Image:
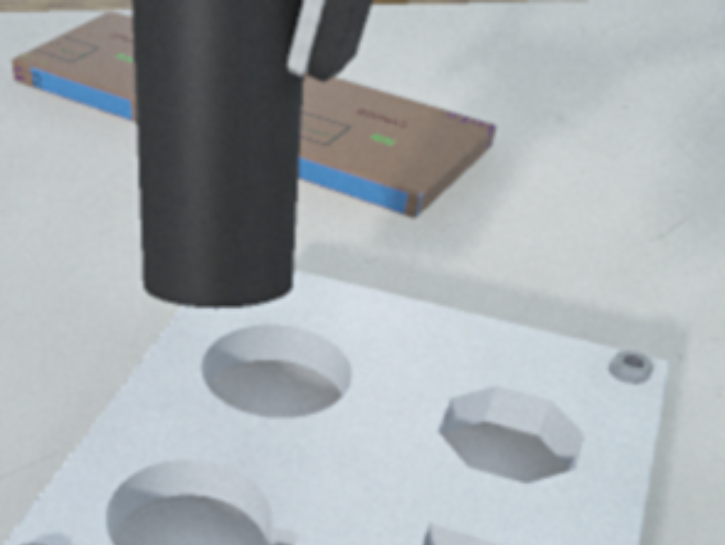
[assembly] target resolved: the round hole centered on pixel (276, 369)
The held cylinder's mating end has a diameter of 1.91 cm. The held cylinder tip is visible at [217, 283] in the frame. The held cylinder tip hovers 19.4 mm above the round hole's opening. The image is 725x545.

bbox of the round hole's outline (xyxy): [201, 324, 351, 418]
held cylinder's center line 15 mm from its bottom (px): [218, 155]
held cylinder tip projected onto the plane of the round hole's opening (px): [213, 404]
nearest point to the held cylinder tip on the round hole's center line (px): [288, 249]

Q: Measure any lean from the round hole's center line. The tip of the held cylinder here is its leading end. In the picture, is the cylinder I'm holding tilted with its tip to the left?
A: No

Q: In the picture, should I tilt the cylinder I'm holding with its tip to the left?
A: Yes

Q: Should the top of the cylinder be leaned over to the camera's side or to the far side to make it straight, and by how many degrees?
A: To the camera's side, 15 degrees.

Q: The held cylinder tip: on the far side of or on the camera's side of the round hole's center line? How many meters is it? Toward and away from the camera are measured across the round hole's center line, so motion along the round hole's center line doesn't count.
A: 0.0090 m to the camera's side

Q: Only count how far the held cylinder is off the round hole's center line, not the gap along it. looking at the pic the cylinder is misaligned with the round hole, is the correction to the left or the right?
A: to the right

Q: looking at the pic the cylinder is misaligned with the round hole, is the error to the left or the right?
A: to the left
